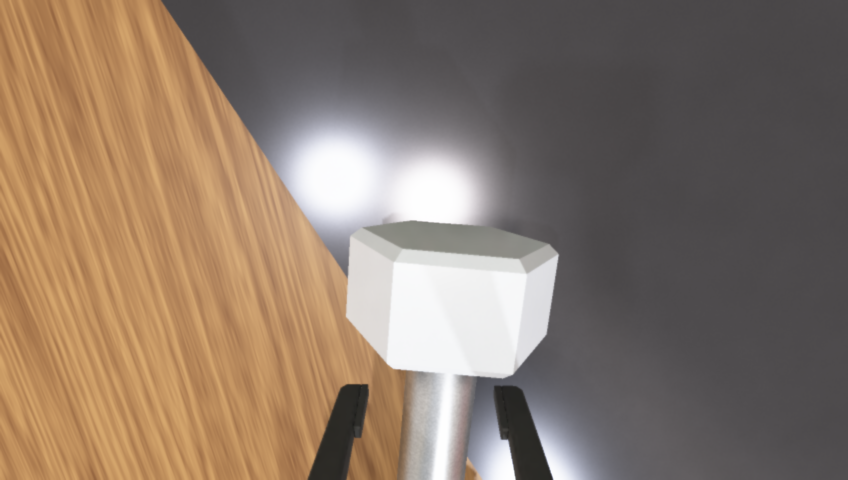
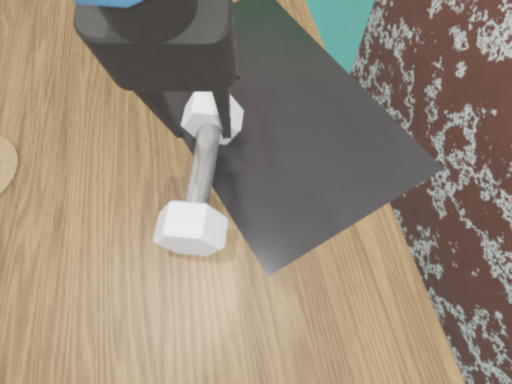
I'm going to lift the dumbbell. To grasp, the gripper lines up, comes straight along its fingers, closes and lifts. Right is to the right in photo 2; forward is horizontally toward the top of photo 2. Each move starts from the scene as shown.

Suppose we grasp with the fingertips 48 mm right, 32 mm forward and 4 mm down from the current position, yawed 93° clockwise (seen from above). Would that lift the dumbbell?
No

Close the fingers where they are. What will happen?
It slips out of the fingers as they lift.

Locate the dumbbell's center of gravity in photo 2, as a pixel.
(202, 168)
